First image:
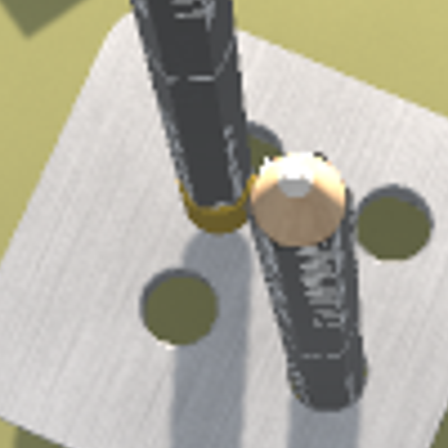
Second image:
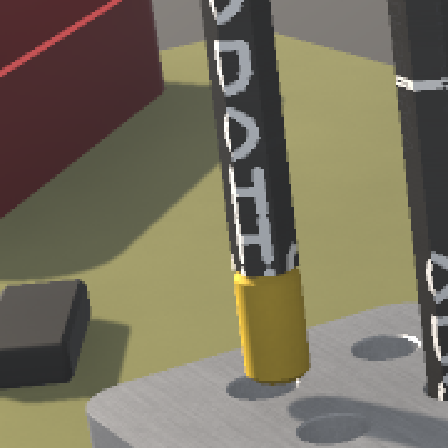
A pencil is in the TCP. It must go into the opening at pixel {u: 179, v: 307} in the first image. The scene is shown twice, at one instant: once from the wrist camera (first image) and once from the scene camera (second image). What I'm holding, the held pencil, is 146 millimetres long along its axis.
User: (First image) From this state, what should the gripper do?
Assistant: Shift the pencil 5 mm to the left and 12 mm toward the bottom of the picture. Then slide it straight in.
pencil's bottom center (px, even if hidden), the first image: (219, 200)
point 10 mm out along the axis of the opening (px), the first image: (172, 293)
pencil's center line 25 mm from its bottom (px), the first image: (211, 155)
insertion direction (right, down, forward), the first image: [0.02, 0.17, 0.98]
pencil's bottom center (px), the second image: (278, 376)
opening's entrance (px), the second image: (333, 428)
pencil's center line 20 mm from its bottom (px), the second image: (261, 225)
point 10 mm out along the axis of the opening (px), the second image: (324, 353)
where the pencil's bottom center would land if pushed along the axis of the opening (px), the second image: (282, 399)
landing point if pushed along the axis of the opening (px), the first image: (221, 205)
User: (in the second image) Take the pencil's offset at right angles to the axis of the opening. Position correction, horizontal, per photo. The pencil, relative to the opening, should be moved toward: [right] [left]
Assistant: Right
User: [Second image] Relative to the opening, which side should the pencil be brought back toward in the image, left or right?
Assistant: Right
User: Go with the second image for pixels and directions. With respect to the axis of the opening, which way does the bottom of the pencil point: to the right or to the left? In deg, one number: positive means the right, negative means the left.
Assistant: -1
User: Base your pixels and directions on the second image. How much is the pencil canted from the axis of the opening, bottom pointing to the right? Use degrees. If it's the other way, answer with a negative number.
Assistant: -1
